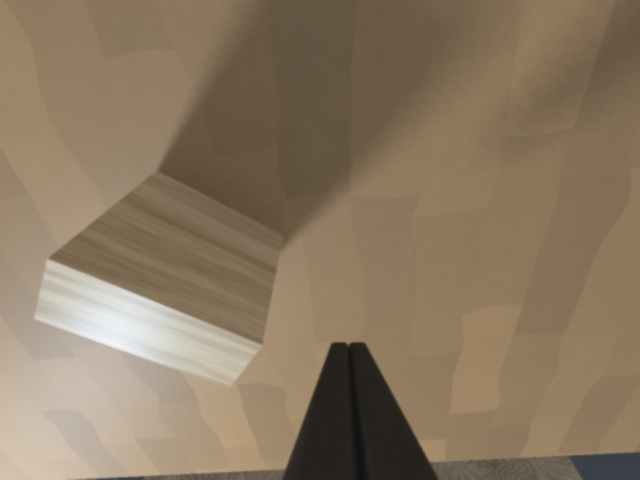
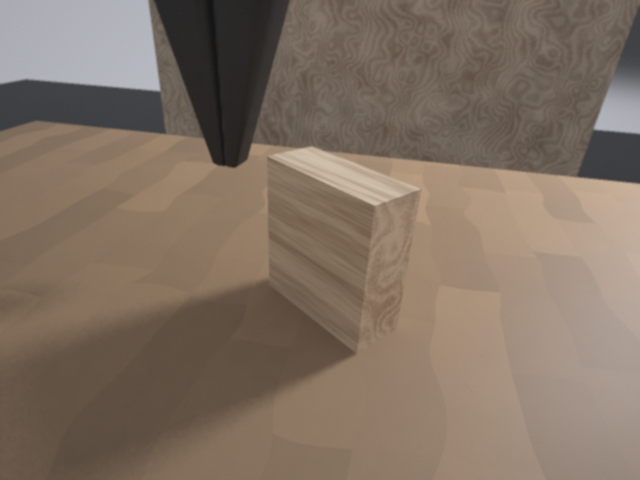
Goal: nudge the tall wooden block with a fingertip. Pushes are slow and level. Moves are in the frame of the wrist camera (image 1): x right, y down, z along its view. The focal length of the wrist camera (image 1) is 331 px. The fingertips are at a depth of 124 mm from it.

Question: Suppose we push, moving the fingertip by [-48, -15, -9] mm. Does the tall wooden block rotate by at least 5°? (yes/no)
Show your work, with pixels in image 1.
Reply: The push goes from [347, 352] to [212, 317].
In image 1, it goes mostly left.
The center of mass is at [189, 267]. Projected to the push's height, it's at [168, 301].
The push's line passes through the center of mass.
Pushing left, through the center of mass, slides it with almost no turn.
Answer: no

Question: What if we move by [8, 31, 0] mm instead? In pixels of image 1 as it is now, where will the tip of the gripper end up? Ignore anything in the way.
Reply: [369, 435]

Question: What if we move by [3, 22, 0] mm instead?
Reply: [355, 411]

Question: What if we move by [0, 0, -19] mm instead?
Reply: [352, 372]

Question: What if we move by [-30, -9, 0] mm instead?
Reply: [266, 329]

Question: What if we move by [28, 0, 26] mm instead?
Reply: [404, 332]
